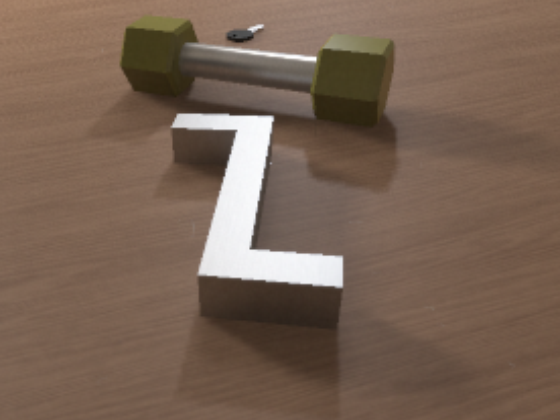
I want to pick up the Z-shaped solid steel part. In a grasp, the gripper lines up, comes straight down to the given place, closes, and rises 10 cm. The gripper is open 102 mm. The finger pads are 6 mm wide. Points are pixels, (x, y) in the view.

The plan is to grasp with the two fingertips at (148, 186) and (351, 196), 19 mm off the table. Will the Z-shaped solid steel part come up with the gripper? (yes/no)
yes
